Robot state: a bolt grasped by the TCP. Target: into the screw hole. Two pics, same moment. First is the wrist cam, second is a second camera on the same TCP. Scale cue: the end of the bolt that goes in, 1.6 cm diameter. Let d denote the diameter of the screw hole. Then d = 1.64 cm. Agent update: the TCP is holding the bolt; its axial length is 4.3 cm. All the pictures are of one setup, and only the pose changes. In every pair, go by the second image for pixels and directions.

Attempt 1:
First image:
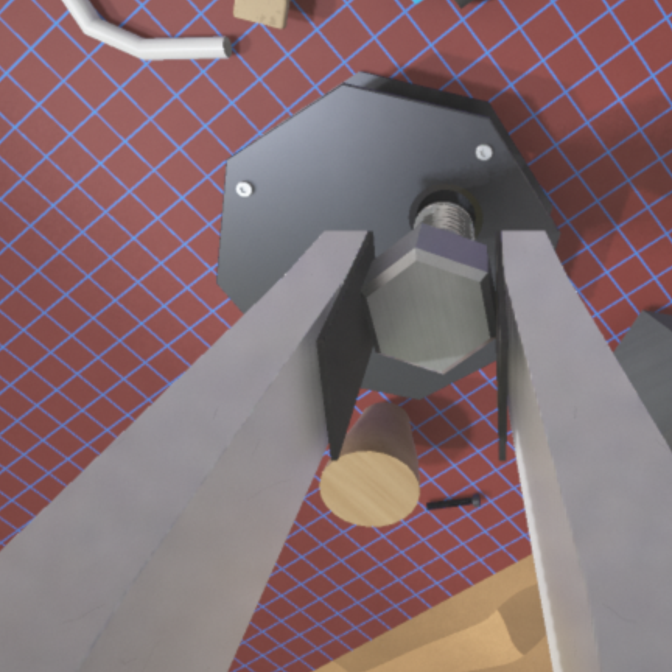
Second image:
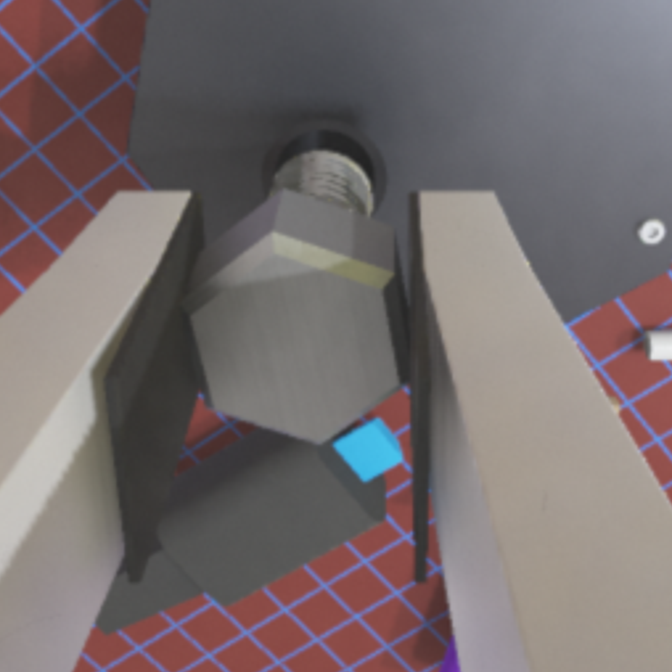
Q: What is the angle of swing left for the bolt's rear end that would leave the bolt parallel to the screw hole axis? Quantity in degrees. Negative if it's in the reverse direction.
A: 0
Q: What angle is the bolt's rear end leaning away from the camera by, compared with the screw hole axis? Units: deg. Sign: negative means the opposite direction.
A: 0
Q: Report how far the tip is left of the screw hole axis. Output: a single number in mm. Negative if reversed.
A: 0
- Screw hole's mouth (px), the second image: (324, 179)
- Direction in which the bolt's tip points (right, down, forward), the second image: [0.00, -0.35, 0.94]

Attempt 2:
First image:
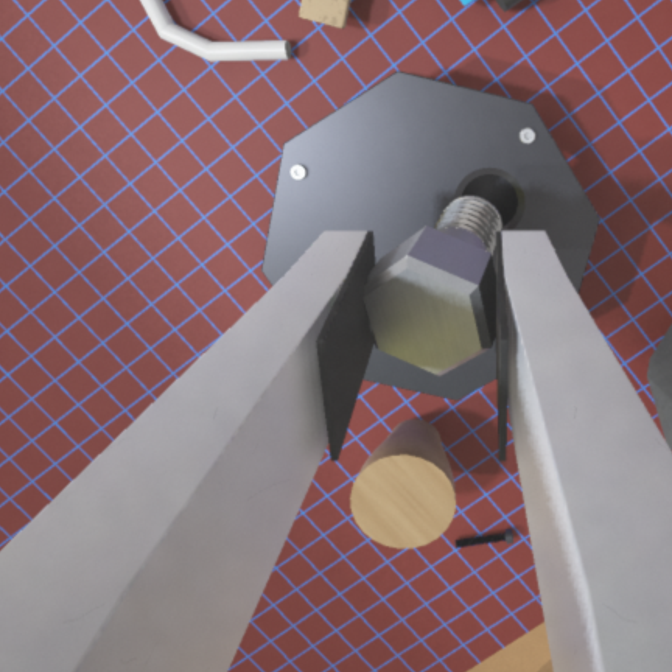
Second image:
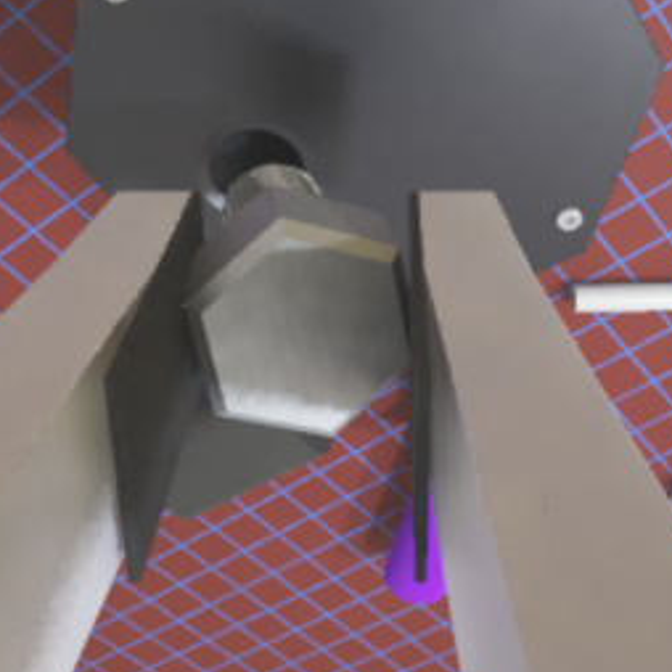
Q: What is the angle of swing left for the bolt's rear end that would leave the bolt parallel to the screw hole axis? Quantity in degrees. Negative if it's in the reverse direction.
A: +9
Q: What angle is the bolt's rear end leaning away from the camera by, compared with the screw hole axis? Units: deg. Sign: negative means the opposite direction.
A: -18
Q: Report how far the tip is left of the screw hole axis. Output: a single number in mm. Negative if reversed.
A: -4
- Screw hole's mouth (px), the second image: (256, 173)
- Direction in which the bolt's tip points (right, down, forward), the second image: [-0.21, -0.26, 0.94]

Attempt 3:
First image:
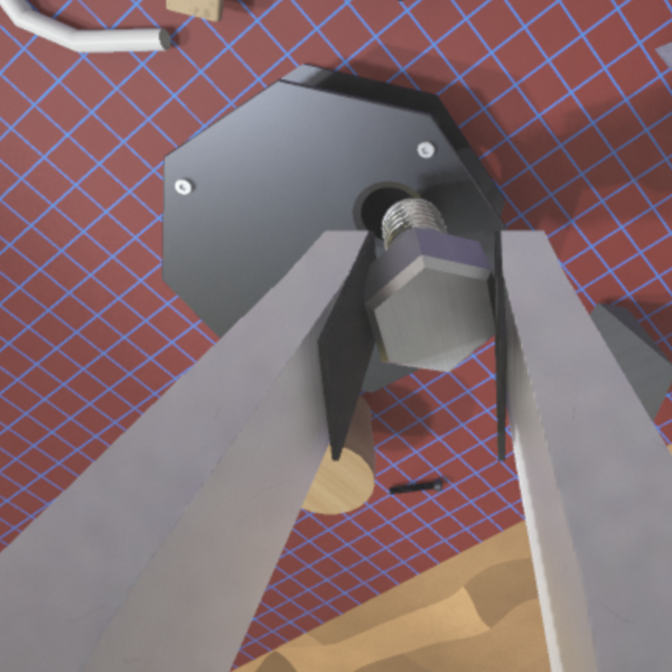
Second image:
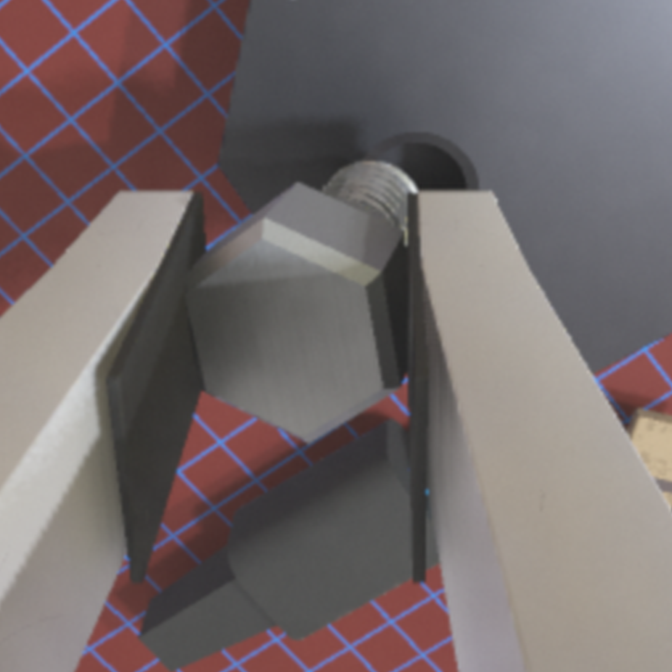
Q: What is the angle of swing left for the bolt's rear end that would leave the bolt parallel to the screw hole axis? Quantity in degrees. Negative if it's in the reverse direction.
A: -13
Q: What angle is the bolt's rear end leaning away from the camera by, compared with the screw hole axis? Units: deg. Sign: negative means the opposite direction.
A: -1
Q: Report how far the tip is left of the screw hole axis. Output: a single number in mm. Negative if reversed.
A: +7
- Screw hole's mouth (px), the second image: (416, 192)
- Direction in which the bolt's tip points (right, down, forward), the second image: [0.23, -0.29, 0.93]

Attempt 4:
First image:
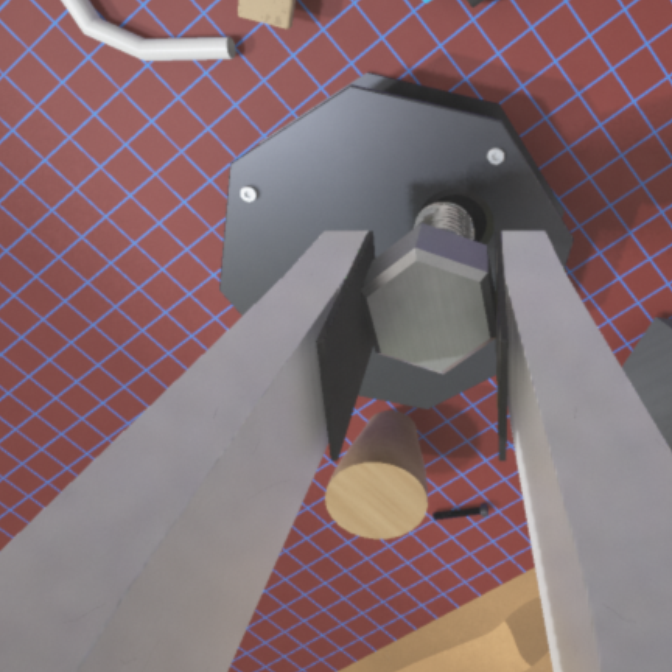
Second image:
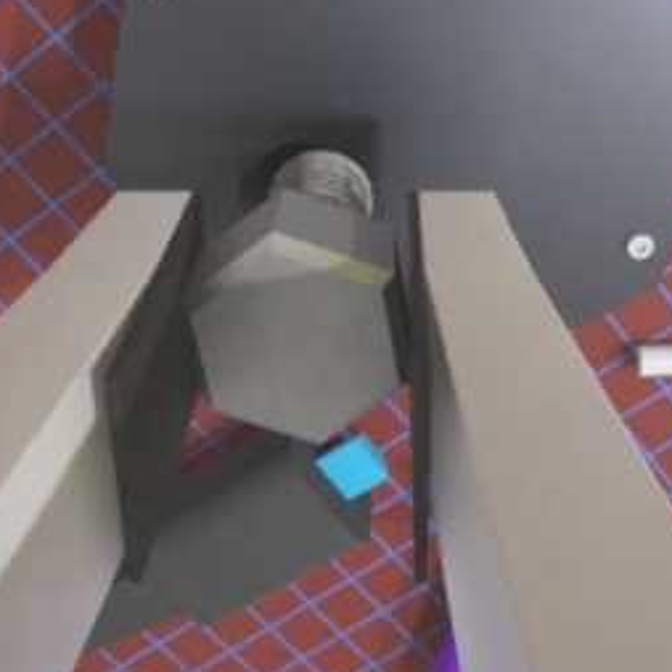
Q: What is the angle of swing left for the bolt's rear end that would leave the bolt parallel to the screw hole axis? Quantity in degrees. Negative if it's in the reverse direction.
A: 0
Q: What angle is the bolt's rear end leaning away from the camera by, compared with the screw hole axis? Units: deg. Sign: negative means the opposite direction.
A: 0
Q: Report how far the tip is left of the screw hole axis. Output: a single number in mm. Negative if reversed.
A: -3
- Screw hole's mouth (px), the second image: (303, 192)
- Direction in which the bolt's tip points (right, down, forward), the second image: [0.00, -0.35, 0.94]

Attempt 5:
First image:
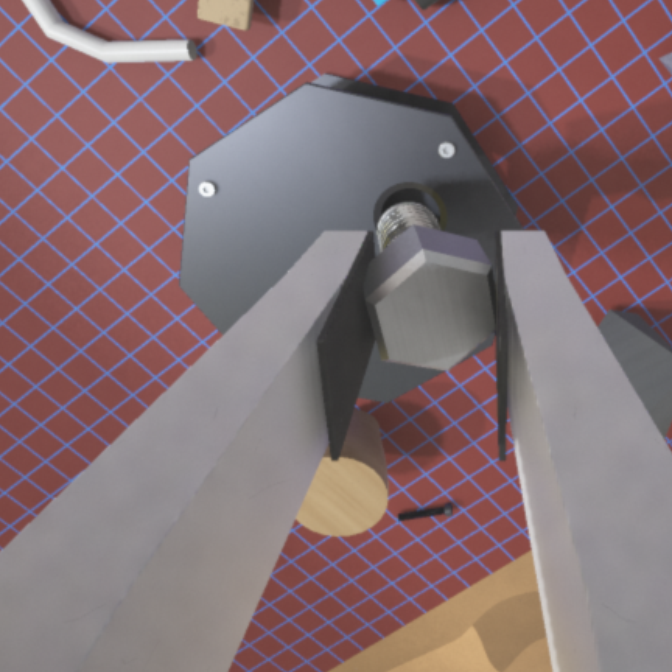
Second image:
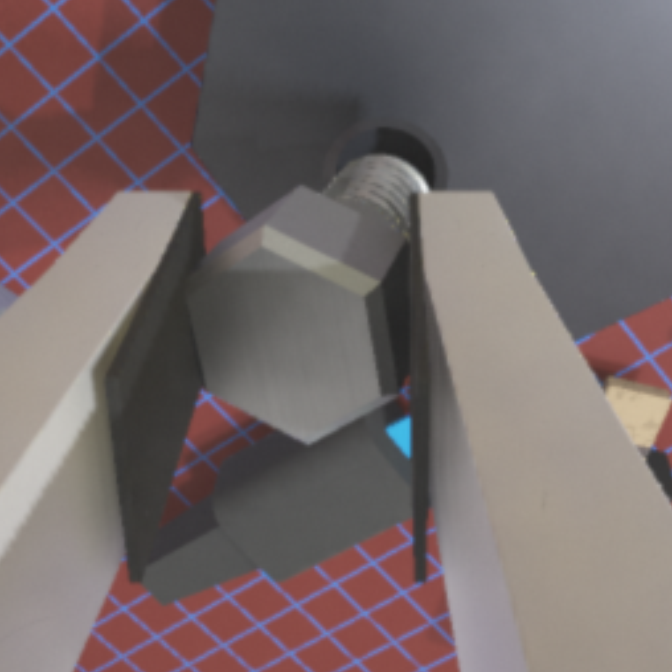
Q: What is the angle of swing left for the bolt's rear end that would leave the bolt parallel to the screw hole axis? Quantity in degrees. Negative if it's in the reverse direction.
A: -14
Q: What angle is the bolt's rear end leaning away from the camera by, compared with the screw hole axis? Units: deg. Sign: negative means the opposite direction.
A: -2
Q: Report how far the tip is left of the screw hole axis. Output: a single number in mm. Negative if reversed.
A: 0
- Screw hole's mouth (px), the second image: (385, 175)
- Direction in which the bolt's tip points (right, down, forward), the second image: [0.26, -0.33, 0.91]

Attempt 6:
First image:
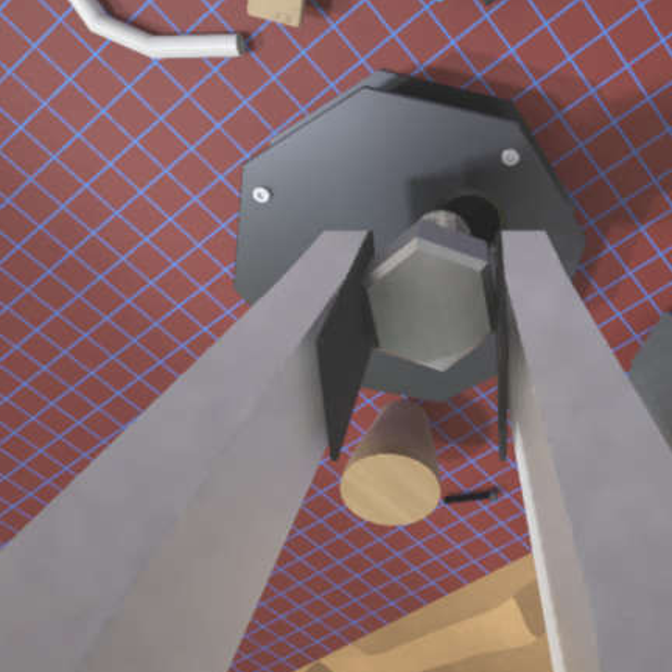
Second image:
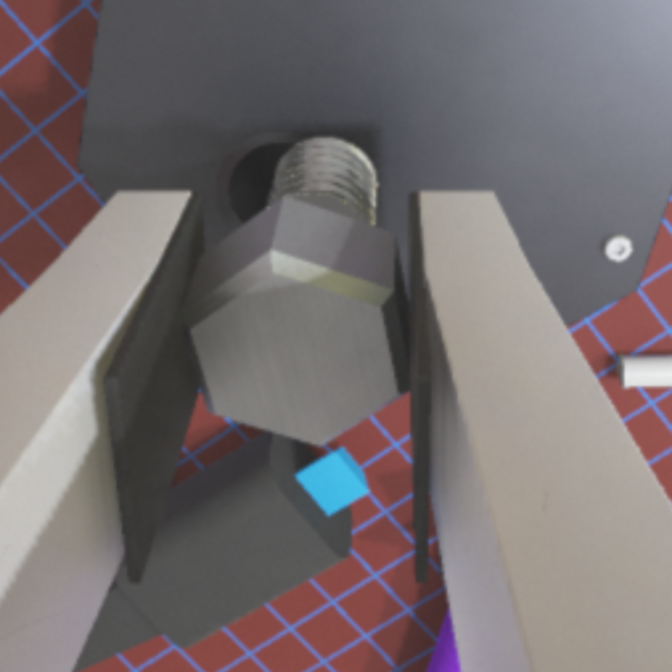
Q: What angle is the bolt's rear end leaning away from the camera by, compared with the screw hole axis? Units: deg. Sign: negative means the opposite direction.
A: +9
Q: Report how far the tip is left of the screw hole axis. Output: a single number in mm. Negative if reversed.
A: -6
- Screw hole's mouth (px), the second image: (280, 193)
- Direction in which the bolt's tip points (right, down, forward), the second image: [0.02, -0.44, 0.90]
